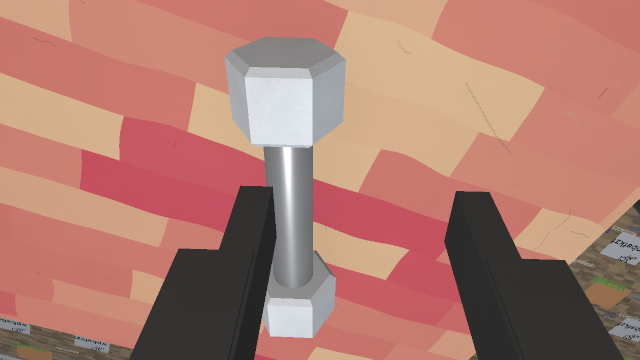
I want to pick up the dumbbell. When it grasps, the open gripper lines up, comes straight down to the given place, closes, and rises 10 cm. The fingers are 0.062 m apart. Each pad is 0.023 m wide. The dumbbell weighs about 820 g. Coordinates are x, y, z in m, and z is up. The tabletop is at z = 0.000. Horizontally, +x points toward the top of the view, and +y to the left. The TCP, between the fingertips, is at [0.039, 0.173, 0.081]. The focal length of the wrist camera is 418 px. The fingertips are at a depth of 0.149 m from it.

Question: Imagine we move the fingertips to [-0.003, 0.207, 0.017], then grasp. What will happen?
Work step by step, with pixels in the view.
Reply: Open fingertips: [232, 195] and [346, 198]
Their height above the table: 0.017 m
Way in: clear.
The fingers overlap it by 0.017 m from their tips.
Width at the pads: 0.024 m
Once gripped, the pads press on it head-on.
Weight: about 820 g
Center of mass: [290, 208], 0.004 m horizontally from the middle of where it's gripped
The pads can hold that.
Answer: It's held firmly, and lifts cleanly.

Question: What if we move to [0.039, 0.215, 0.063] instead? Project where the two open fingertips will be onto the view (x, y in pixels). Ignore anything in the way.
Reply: [175, 180] and [331, 183]

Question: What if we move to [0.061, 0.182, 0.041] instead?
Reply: [260, 105] and [414, 108]

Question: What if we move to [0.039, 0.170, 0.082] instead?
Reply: [282, 214] and [458, 218]

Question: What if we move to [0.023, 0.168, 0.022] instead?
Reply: [303, 160] and [429, 163]
